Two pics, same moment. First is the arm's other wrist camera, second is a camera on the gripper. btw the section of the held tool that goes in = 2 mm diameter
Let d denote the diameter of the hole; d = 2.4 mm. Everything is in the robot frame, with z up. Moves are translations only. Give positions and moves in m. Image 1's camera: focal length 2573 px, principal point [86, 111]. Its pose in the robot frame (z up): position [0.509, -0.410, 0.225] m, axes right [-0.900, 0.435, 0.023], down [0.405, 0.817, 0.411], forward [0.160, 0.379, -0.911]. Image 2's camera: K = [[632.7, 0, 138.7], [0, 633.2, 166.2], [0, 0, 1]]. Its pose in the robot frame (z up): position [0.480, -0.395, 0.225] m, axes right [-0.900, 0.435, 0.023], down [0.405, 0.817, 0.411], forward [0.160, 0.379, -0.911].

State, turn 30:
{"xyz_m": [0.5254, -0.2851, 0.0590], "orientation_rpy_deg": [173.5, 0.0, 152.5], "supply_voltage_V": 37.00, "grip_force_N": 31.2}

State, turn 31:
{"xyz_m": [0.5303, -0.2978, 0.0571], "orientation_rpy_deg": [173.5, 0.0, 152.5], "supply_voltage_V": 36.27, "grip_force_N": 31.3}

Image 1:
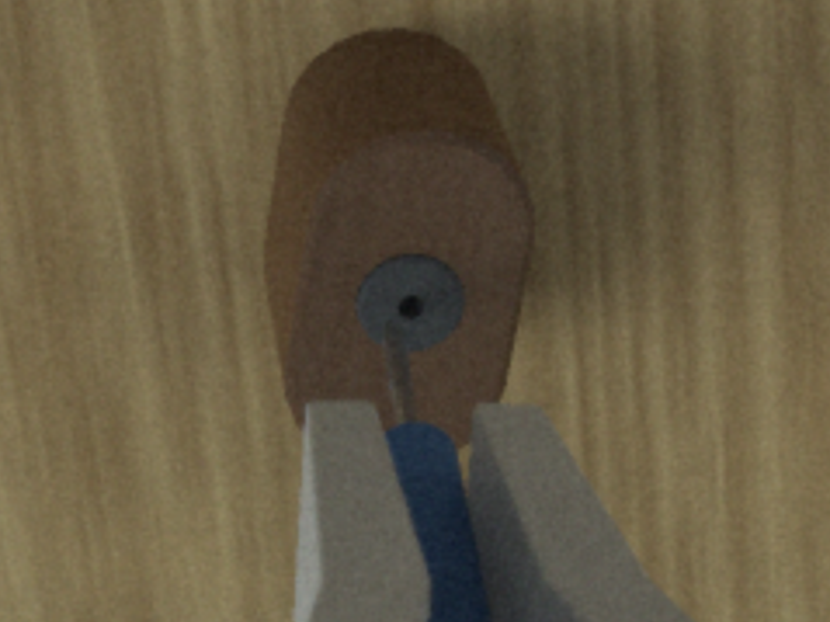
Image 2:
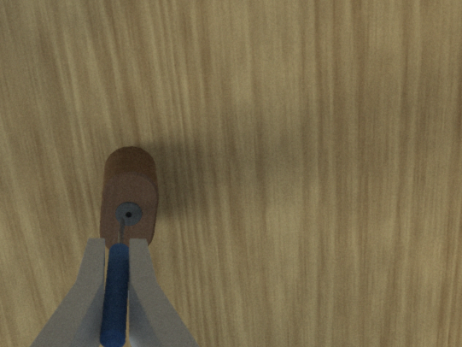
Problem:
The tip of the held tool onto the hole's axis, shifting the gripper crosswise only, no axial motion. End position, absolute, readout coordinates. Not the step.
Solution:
[0.5283, -0.2968, 0.0571]
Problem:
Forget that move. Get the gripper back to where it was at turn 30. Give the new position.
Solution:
[0.5254, -0.2851, 0.0590]
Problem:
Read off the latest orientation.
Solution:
[173.5, 0.0, 152.5]
